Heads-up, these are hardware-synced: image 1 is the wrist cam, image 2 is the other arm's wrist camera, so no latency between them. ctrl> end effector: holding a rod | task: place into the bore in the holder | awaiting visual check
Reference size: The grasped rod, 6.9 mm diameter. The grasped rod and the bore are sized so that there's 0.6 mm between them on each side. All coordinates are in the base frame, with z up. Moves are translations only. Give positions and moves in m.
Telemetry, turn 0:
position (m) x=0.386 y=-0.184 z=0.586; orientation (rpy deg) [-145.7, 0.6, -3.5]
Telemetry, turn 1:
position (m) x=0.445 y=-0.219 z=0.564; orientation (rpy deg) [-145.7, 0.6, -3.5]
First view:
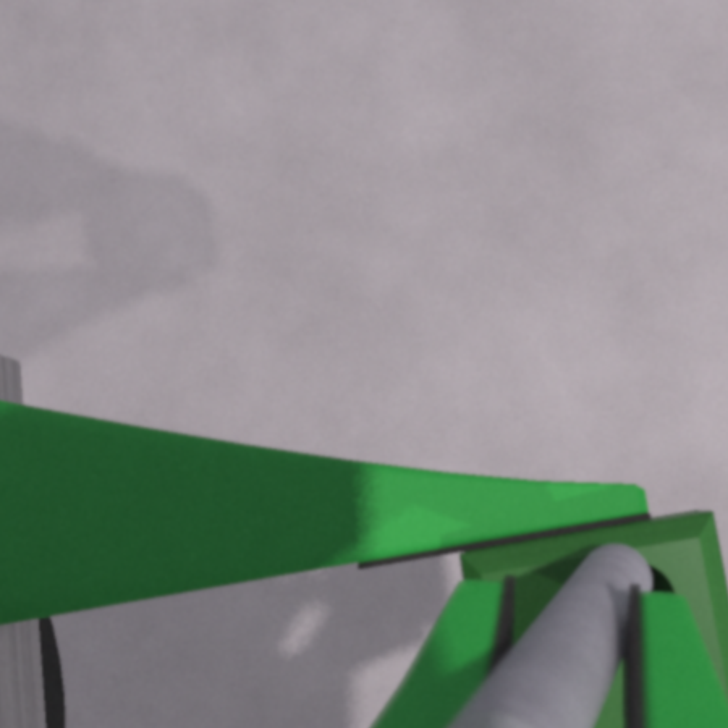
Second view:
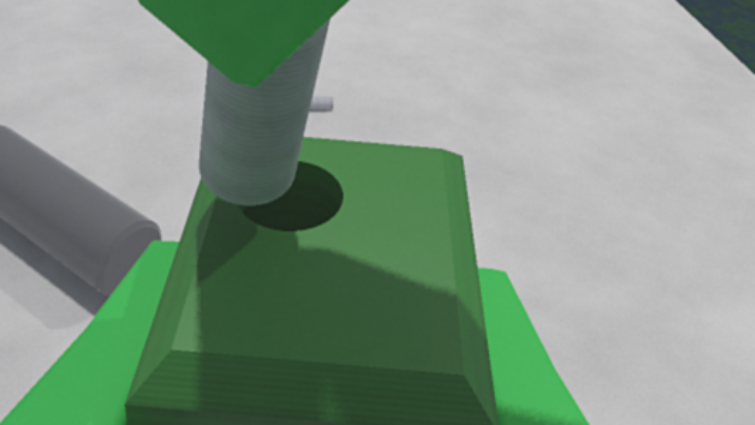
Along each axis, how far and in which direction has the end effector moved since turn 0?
x=0.059 y=-0.035 z=-0.022

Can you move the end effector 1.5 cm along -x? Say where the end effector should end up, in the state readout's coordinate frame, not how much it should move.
x=0.430 y=-0.219 z=0.564
